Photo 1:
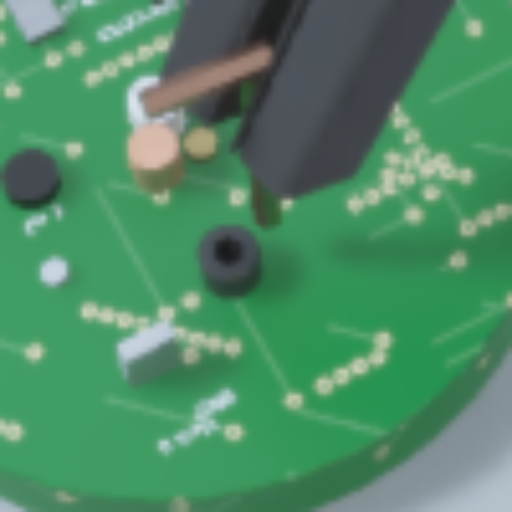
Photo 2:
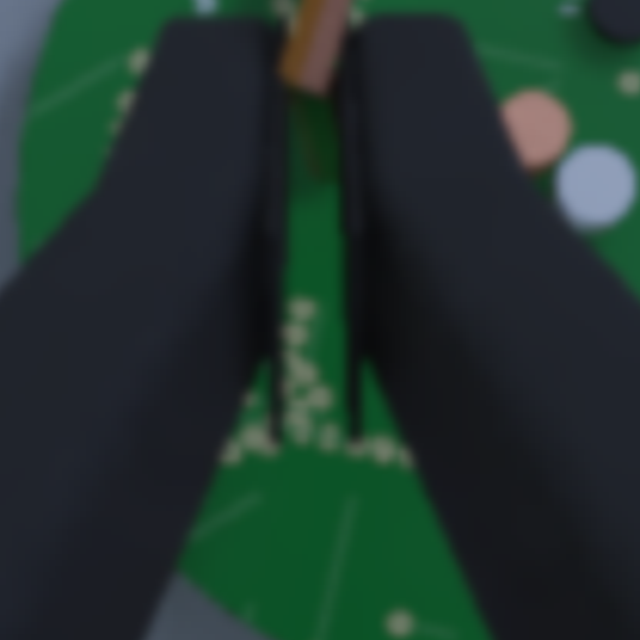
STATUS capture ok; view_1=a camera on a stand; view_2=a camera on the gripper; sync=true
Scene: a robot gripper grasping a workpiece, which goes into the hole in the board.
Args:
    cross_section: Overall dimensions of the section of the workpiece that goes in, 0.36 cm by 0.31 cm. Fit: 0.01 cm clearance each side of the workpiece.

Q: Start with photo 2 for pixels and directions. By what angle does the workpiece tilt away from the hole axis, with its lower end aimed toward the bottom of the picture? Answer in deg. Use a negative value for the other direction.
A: -1
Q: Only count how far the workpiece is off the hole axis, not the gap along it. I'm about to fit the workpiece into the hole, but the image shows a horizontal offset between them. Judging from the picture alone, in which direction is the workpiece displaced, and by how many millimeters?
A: Left, 0.8 mm.
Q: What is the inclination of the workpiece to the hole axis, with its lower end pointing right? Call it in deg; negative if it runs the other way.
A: +2
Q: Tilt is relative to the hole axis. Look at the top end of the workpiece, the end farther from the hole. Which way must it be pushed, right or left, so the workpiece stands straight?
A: Right
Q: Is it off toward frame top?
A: No
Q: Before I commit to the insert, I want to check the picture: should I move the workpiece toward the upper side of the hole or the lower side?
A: Move it toward the upper side in the picture.
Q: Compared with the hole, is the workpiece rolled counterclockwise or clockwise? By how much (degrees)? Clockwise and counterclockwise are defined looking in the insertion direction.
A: Unclear from this view: probably between 28° clockwise and 7° counterclockwise. A closer look or another angle would help.
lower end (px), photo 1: (267, 217)
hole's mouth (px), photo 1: (228, 250)
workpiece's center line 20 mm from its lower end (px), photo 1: (260, 134)
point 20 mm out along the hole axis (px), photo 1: (213, 167)
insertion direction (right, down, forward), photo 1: [0.04, 0.55, 0.83]
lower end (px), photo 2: (329, 166)
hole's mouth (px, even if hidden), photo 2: (340, 107)
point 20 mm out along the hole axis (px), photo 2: (339, 46)
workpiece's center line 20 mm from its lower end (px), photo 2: (319, 116)
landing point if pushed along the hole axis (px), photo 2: (329, 171)
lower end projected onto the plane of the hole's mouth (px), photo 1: (269, 226)
